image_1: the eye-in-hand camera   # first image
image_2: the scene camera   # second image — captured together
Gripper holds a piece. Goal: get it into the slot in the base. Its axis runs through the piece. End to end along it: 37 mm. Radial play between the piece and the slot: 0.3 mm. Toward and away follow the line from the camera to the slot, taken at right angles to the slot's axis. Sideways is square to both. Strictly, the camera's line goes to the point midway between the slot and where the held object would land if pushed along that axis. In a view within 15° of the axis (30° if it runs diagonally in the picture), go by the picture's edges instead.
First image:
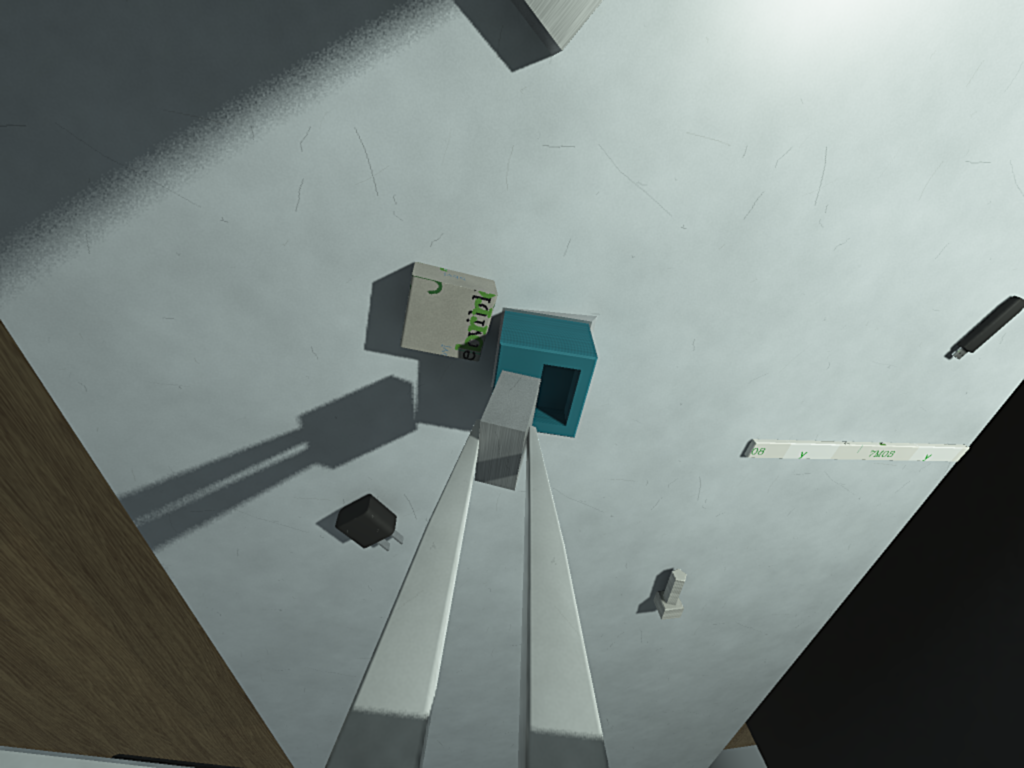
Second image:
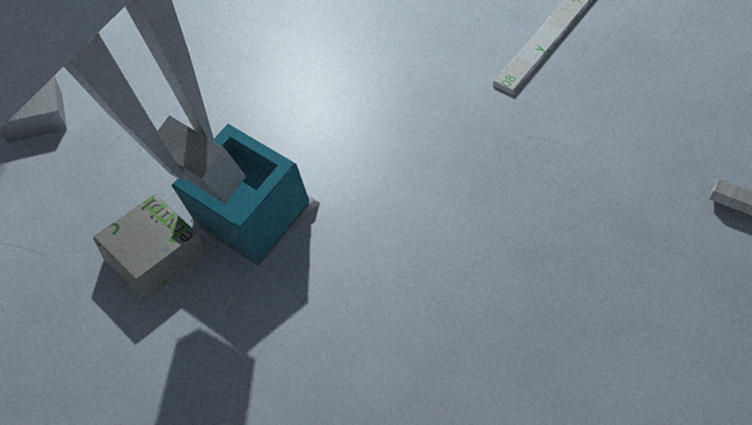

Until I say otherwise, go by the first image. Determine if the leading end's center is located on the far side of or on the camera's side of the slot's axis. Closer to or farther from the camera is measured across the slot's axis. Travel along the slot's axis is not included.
Camera's side
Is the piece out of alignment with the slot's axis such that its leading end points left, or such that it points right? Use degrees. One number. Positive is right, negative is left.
+10
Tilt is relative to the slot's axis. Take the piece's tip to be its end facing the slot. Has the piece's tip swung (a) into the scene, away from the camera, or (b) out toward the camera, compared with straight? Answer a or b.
b
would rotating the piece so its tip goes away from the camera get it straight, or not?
yes
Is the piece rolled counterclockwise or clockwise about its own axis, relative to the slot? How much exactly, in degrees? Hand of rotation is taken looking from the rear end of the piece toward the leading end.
1° counterclockwise
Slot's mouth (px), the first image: (555, 396)
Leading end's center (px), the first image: (516, 403)
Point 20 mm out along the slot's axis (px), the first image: (557, 419)
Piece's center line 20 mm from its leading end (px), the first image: (507, 430)
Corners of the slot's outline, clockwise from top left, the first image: (543, 364), (581, 369), (565, 426), (531, 421)
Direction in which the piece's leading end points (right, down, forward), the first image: [0.22, -0.55, 0.81]
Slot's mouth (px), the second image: (242, 162)
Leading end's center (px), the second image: (210, 174)
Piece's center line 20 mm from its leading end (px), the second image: (197, 159)
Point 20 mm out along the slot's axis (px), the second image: (233, 142)
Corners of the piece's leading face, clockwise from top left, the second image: (195, 145), (246, 176), (225, 204), (174, 172)
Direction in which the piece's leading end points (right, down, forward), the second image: [0.13, 0.31, 0.94]
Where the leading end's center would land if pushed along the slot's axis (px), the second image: (217, 187)
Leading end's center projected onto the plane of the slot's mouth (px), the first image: (517, 388)
